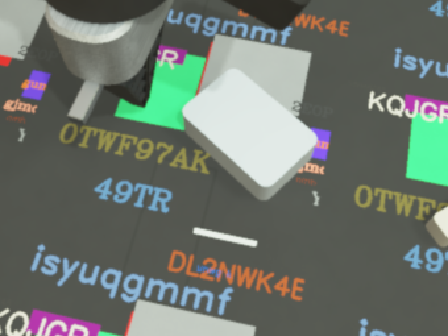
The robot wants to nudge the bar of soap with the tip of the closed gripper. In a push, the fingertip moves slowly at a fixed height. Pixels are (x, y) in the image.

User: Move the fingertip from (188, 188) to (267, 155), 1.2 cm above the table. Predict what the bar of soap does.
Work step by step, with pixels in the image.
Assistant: In the image, it goes mostly right.
The center of mass is at (248, 133).
The push's line passes below the center of mass.
Pushing right, below the center of mass, turns it counterclockwise.
Answer: It slides, and turns counterclockwise by about 35° (seen from above).
